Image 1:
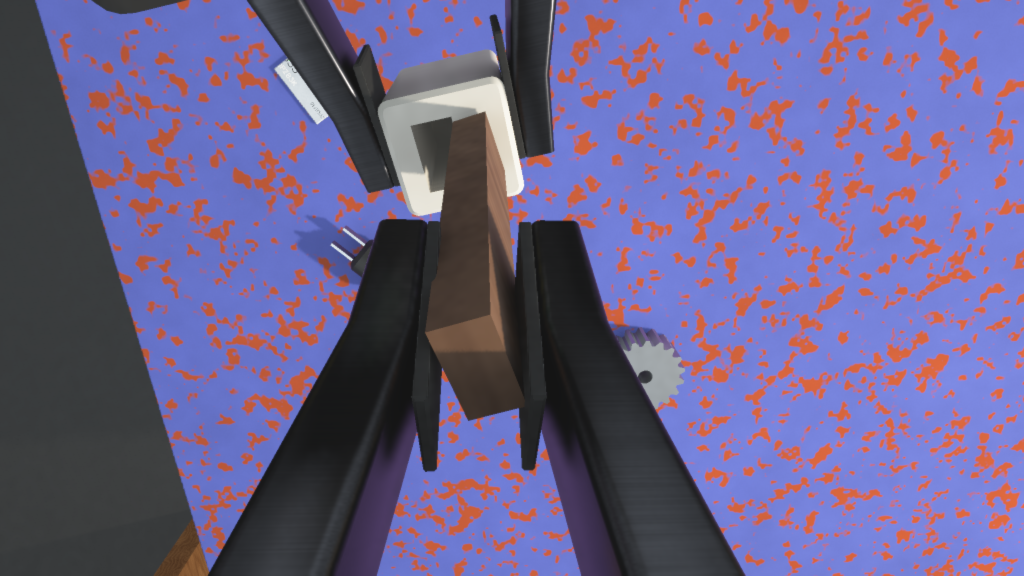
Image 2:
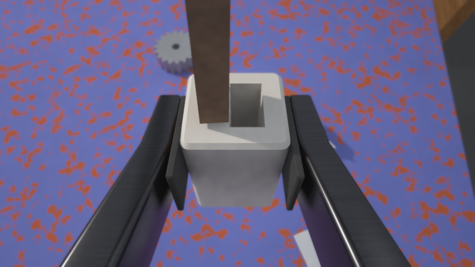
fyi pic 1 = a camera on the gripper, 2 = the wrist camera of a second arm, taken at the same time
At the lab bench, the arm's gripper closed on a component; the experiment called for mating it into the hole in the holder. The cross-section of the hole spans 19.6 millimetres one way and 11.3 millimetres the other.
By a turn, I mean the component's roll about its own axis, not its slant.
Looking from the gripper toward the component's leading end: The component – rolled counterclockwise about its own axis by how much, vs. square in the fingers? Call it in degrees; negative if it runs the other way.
18.8
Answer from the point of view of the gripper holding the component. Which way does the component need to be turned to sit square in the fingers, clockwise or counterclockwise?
clockwise
